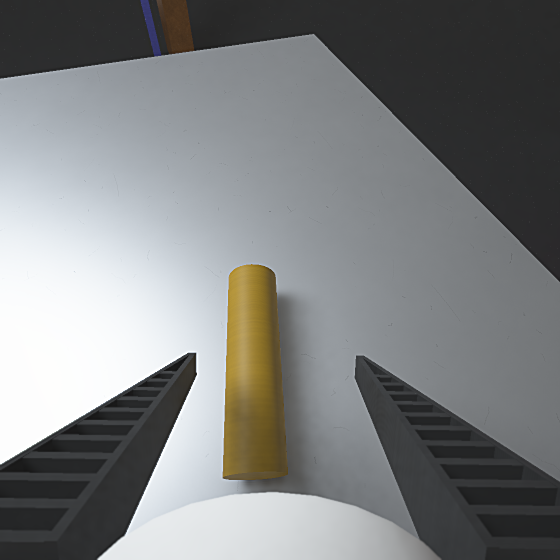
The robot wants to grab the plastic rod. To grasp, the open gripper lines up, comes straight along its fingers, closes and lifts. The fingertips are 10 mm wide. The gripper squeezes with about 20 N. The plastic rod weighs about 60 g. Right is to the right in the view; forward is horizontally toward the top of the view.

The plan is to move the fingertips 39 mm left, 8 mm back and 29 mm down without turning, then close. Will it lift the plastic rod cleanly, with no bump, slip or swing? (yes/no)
no

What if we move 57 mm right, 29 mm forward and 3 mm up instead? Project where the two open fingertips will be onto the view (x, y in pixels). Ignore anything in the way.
(324, 303) and (469, 305)
